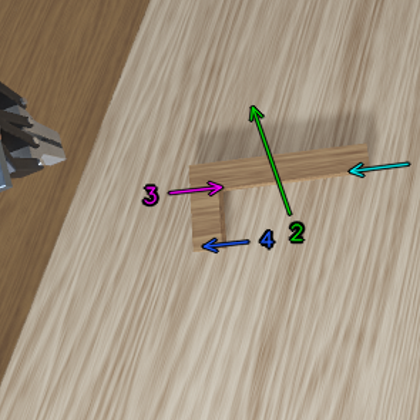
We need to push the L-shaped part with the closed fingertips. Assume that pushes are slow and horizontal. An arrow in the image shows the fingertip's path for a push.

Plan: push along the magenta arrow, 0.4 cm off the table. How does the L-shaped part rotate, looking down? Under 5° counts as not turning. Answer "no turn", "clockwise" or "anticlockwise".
no turn
